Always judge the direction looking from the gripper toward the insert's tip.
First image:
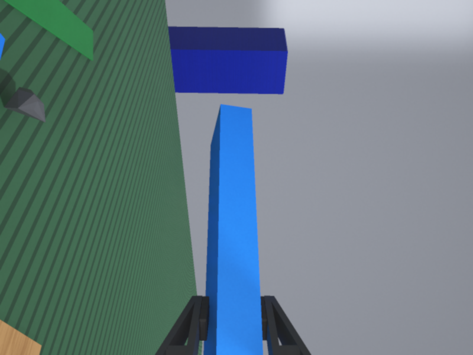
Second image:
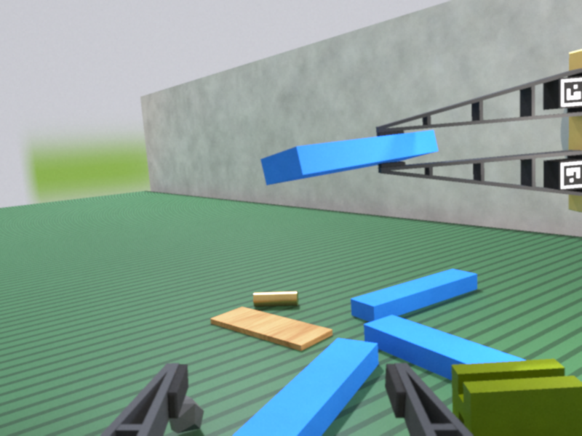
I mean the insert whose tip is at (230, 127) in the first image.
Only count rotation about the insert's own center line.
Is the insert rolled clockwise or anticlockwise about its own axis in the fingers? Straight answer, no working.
Clockwise
